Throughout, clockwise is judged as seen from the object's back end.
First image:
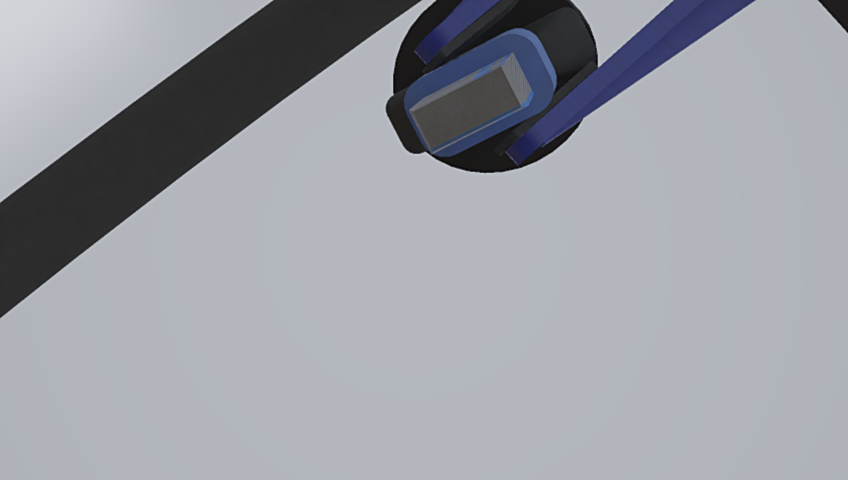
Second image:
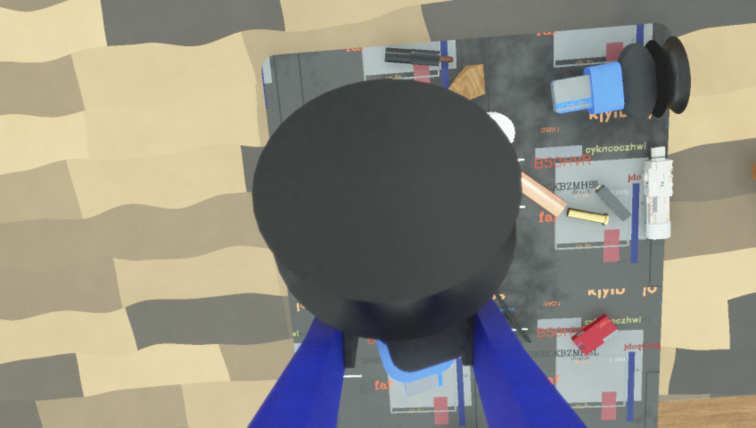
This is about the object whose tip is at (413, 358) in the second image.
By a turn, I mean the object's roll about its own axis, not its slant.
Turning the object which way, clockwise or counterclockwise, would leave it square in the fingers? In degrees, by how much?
clockwise, 16°
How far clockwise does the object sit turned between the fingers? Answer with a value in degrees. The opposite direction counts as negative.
-16
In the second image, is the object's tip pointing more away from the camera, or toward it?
away
